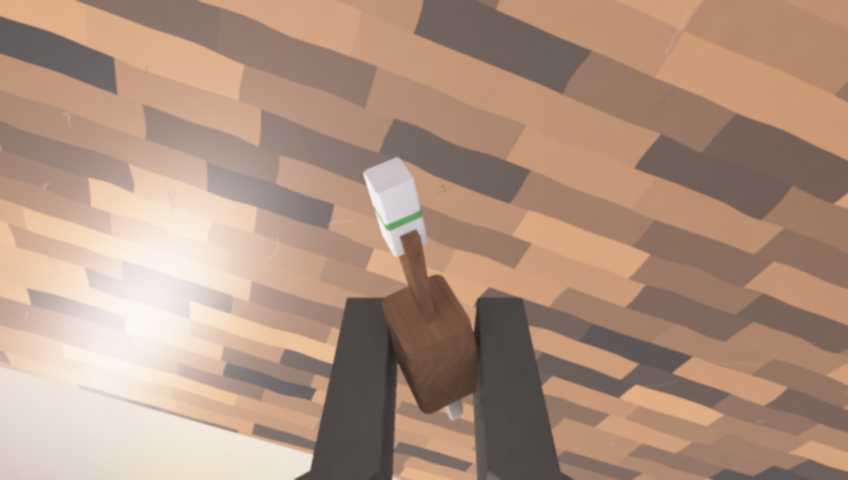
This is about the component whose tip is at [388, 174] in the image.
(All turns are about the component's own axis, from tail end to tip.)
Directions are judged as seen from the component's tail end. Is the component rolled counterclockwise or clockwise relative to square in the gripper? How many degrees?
25 deg clockwise
